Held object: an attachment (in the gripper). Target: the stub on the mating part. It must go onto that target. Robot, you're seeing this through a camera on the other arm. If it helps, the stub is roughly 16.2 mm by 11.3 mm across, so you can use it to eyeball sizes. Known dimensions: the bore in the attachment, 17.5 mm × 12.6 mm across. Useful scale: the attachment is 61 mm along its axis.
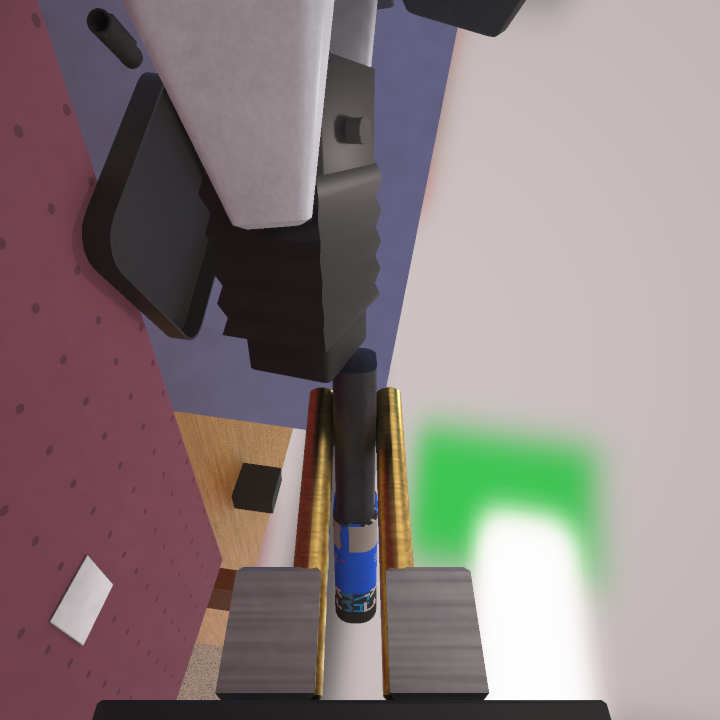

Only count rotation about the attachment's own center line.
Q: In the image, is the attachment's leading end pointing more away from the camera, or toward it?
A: Away
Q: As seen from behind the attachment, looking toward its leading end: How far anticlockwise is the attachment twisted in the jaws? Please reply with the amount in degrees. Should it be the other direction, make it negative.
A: -13.1
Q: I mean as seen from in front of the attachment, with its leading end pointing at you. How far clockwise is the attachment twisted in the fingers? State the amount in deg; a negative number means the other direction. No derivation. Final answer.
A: -13.1
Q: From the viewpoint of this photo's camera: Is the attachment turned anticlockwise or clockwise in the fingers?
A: Clockwise
